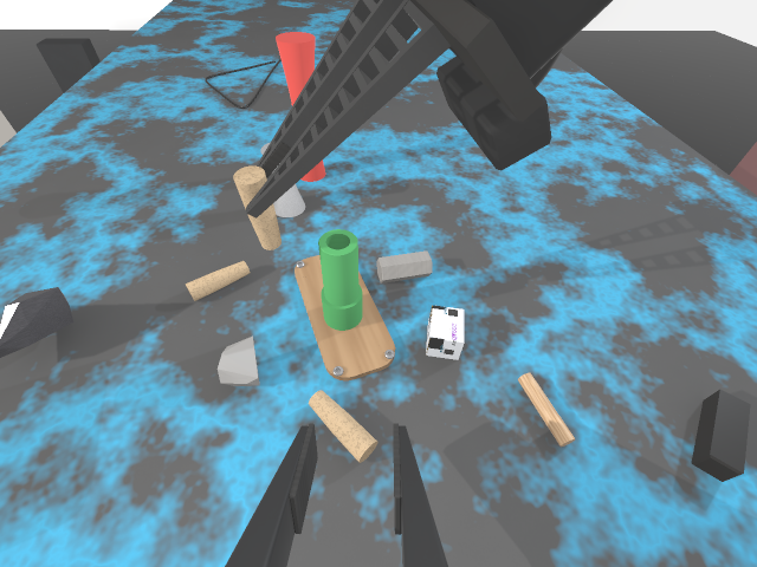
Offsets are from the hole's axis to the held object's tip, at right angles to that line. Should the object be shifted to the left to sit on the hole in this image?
No
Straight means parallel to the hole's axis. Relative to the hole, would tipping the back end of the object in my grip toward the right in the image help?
Yes
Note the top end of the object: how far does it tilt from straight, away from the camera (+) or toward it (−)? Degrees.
-3°
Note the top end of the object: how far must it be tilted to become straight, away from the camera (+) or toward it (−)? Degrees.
3°
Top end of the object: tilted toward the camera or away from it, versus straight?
Toward
